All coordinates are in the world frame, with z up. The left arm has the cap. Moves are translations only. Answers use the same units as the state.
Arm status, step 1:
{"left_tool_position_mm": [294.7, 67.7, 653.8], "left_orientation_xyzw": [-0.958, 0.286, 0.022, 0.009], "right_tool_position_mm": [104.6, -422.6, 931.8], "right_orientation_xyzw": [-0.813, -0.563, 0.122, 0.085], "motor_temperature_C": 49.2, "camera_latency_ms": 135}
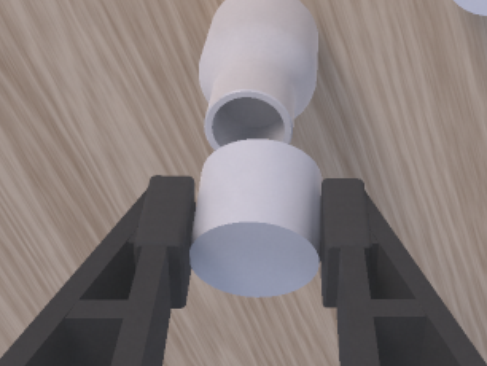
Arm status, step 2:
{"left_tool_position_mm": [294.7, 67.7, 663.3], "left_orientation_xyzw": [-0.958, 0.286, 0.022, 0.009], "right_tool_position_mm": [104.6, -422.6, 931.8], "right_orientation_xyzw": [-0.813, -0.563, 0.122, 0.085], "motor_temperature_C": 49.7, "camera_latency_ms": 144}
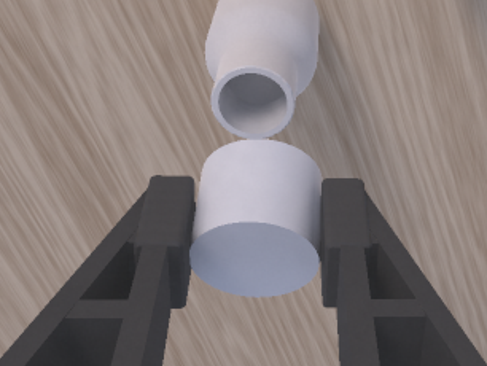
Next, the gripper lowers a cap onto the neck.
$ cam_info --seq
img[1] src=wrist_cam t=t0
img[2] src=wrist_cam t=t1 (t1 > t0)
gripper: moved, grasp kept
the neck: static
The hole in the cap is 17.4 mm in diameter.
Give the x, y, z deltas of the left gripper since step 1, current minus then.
[0.0, 0.0, 9.5]
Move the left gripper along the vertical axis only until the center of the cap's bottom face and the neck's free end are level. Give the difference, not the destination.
[0.0, 0.0, -20.3]
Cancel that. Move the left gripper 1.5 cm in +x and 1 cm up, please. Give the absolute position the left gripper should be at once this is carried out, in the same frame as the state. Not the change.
[309.7, 67.7, 673.3]
